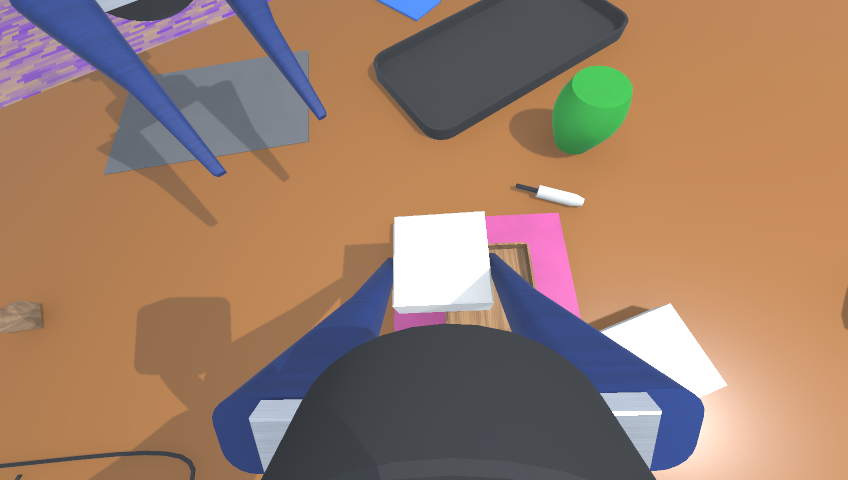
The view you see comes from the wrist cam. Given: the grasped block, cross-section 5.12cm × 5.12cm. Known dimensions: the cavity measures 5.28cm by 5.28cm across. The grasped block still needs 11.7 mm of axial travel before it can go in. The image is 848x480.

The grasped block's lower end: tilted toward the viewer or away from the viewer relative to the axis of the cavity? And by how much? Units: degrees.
away, 1°
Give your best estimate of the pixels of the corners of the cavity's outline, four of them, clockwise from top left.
(444, 247), (526, 243), (540, 328), (448, 331)
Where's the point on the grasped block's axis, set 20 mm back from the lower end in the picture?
(440, 257)
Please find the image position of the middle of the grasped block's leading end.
(442, 268)
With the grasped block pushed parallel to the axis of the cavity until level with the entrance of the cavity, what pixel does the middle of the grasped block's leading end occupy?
(442, 274)
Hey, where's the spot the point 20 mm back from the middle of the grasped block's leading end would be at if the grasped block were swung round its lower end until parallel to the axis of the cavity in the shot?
(441, 257)
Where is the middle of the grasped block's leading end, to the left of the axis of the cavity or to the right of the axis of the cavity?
left
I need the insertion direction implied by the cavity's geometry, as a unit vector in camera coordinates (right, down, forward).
[0.07, 0.39, 0.92]
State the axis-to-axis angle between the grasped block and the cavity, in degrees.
2°
